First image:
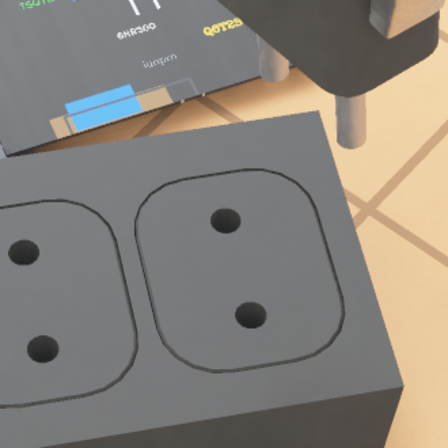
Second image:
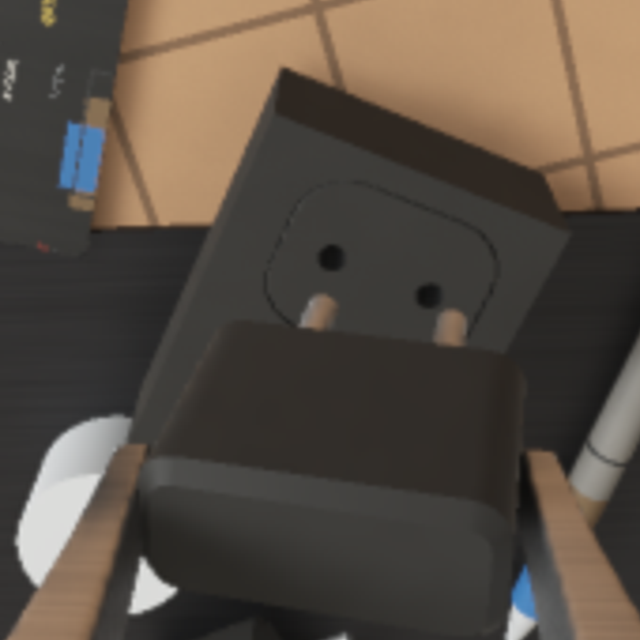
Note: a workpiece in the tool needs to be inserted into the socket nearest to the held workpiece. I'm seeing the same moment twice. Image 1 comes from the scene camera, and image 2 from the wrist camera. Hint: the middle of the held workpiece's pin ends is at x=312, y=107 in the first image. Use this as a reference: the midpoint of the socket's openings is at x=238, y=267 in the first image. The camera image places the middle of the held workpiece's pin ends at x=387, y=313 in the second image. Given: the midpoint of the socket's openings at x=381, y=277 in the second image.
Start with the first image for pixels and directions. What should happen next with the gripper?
Tilt the workpiece's rear end 10° right and 7° towards the camera, pivoting on its tip. Roll it 23° clockwise, as seen from its rear end. Move the workpiece 7.9 mm left and 8.3 mm towards the camera. Then push it straight in.

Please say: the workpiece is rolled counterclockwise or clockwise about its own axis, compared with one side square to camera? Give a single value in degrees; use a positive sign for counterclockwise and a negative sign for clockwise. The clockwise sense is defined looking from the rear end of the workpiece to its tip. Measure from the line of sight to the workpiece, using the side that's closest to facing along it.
35

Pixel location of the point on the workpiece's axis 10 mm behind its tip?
x=309, y=55

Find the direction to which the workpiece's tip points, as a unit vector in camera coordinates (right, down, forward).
[0.15, 0.56, 0.82]

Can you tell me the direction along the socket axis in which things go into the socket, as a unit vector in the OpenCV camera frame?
[0.00, 0.44, 0.90]

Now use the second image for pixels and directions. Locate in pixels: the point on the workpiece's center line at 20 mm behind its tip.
x=363, y=396

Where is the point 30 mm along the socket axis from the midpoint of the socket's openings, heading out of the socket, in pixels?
x=389, y=372

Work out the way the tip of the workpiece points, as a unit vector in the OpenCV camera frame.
[0.20, -0.37, 0.91]

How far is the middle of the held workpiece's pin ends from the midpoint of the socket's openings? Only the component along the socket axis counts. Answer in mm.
32.1 mm

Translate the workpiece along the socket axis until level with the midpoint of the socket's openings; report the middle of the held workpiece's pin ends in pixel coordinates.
x=379, y=219

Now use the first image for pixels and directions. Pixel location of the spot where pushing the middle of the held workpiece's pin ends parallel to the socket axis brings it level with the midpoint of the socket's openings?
x=291, y=232
